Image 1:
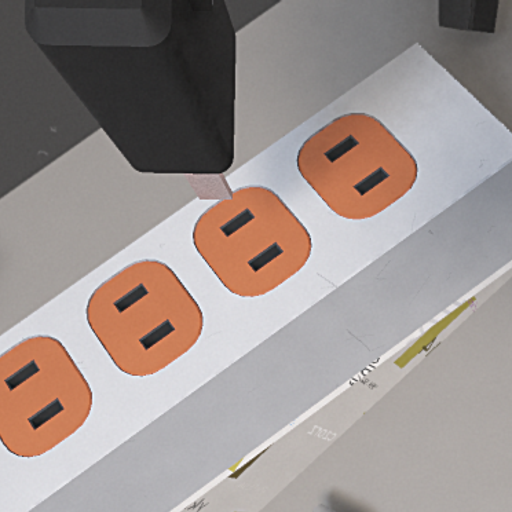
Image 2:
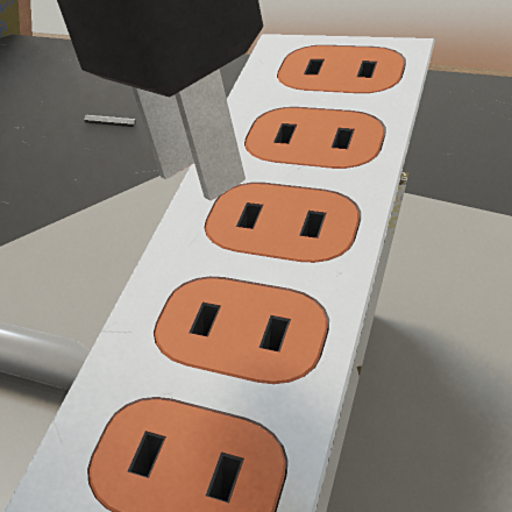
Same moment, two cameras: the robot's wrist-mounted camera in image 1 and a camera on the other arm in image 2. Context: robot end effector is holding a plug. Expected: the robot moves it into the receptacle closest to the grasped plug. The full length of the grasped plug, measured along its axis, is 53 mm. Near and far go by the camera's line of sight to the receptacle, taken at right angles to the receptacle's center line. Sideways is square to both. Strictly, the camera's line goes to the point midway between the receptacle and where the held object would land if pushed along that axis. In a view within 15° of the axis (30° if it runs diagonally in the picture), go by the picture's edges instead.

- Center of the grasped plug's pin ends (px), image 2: (201, 180)
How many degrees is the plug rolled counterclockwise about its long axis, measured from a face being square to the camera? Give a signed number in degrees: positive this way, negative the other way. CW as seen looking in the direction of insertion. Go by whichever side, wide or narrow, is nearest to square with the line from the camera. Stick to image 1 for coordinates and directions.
-29
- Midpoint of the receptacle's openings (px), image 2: (239, 326)
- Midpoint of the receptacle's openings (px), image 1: (251, 239)
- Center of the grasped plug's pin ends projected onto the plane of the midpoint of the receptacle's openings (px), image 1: (266, 259)
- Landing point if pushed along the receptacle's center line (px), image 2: (201, 317)
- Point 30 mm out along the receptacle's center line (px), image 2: (247, 189)
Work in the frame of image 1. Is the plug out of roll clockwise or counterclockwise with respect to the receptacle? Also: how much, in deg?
Clockwise, 38°
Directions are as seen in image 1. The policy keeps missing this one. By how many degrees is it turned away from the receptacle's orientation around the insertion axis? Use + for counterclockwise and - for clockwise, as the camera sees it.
-38°
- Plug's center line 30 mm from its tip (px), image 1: (161, 57)
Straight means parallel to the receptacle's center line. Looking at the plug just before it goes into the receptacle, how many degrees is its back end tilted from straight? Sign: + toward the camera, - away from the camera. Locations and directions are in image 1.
+16°
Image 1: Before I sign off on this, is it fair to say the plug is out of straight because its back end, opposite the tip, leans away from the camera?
No
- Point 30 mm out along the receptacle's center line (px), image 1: (200, 143)
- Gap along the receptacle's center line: 30.6 mm
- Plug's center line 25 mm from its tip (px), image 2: (155, 17)
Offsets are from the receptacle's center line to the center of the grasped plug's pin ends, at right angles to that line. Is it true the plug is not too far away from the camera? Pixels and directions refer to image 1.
Yes
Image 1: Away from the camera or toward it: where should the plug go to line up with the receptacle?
Away from it
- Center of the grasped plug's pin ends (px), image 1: (217, 163)
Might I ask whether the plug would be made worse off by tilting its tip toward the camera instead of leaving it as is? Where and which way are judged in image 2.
Yes
